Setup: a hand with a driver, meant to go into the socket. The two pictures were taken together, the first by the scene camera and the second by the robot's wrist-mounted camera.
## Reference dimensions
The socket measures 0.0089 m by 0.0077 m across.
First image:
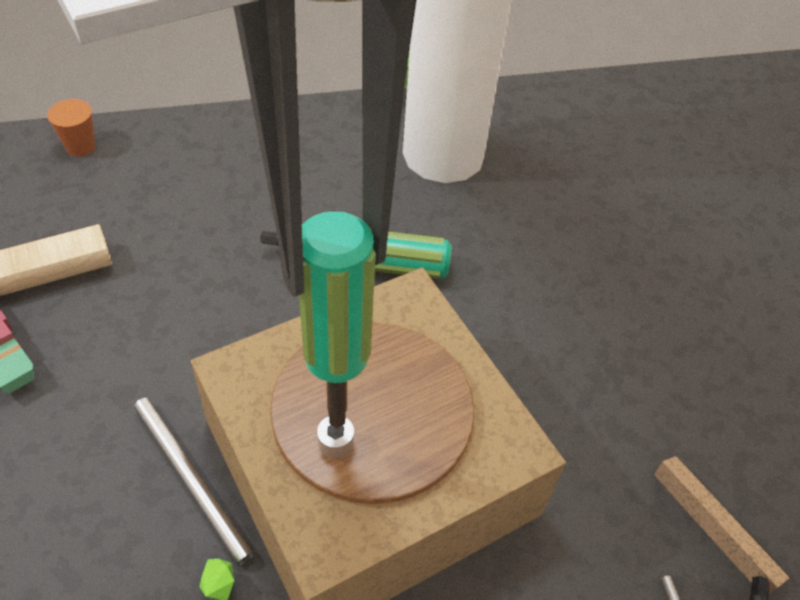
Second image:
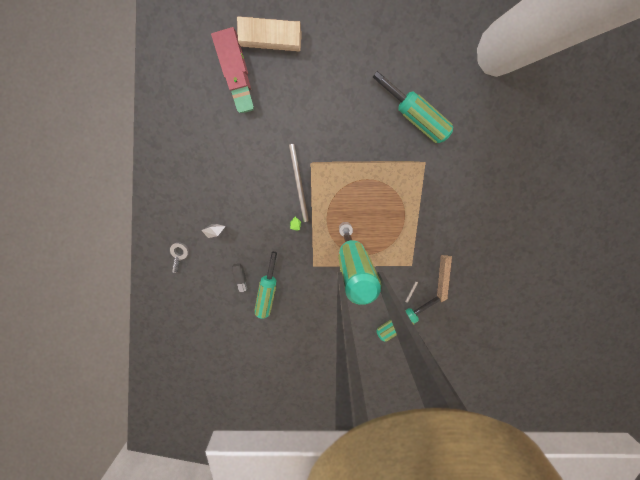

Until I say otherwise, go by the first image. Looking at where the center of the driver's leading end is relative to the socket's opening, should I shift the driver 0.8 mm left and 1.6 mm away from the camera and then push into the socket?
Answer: Yes. It's already straight, so go ahead.
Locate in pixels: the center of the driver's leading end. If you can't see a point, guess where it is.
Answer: (337, 420)
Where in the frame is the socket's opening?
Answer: (335, 431)
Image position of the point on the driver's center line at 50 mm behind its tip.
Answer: (336, 352)
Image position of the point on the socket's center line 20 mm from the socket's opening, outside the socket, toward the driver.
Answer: (335, 407)
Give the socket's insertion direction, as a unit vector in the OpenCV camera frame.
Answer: [-0.06, 0.62, 0.78]
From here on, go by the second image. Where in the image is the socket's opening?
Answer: (346, 230)
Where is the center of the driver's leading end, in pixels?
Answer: (347, 235)
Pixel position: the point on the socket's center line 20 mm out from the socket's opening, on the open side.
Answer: (347, 236)
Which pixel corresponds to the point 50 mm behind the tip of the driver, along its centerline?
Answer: (352, 253)
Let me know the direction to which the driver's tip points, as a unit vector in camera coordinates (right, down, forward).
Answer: [0.01, -0.34, 0.94]
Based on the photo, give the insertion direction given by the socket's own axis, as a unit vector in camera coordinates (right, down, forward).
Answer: [0.01, -0.34, 0.94]
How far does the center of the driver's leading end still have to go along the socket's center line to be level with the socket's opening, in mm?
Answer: 11.9 mm
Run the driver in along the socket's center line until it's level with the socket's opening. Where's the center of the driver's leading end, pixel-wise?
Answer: (346, 232)
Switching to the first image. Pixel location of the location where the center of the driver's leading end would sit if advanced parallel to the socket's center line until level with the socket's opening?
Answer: (337, 434)
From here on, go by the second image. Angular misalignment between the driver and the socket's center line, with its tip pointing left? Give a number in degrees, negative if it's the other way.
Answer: 0
